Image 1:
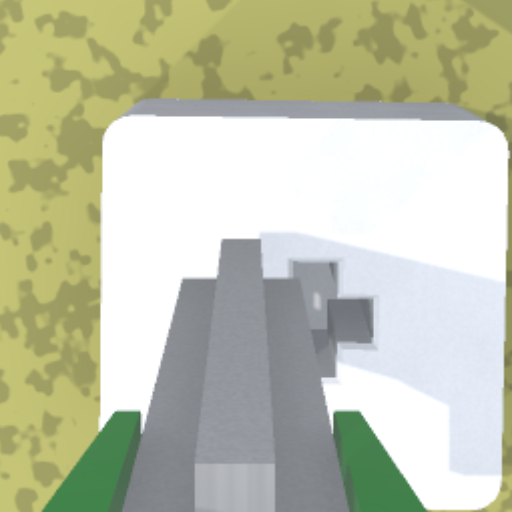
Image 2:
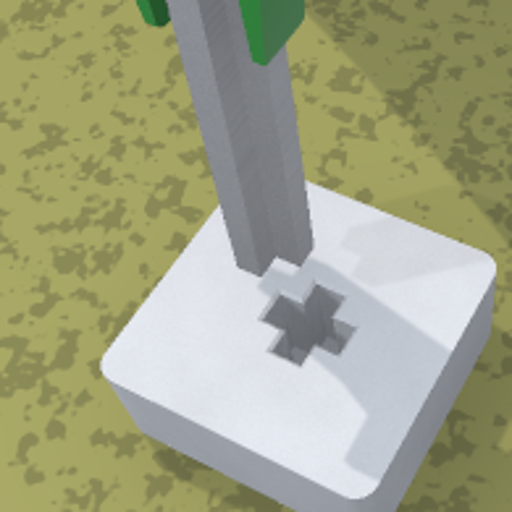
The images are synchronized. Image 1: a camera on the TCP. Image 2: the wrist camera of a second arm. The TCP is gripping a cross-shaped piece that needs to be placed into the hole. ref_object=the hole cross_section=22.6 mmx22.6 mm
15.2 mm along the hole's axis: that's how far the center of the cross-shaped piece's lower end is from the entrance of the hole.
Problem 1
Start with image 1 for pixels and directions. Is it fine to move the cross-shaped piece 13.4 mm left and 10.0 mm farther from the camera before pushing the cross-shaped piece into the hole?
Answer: No. That move goes the wrong way. Move the cross-shaped piece 13.4 mm right and 10.0 mm farther from the camera. Then slide it straight in.
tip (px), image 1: [241, 297]
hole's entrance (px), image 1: [315, 321]
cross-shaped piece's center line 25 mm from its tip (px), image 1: [240, 340]
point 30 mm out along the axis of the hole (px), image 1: [324, 380]
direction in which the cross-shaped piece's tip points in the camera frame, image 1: [0.00, 0.00, 1.00]
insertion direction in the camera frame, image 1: [0.01, -0.03, 1.00]
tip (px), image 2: [271, 241]
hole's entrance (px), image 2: [308, 321]
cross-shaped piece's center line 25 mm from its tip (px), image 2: [258, 177]
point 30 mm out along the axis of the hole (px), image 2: [293, 255]
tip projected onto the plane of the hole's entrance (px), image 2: [279, 274]
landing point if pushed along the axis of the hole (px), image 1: [242, 273]
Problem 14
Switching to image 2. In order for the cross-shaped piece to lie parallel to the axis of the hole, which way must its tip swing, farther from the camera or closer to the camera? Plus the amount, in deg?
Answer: 0.8° farther
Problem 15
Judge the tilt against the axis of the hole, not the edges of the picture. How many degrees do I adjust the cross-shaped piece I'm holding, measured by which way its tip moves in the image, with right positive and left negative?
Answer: 1.8°
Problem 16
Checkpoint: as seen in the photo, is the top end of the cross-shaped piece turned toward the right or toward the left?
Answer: right
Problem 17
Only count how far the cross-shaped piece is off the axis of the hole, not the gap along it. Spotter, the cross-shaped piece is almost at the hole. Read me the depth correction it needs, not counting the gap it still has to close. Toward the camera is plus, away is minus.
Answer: +16.1 mm
